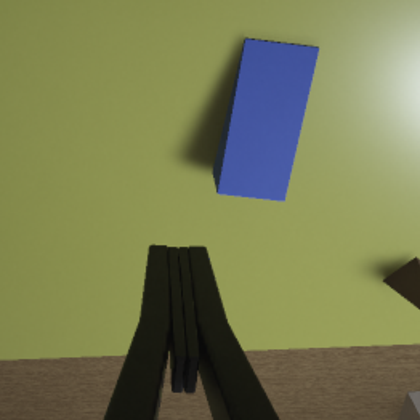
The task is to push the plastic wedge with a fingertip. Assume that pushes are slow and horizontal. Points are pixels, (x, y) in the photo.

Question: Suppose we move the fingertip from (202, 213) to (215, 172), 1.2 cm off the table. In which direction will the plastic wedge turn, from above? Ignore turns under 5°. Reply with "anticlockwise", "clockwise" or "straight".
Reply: clockwise
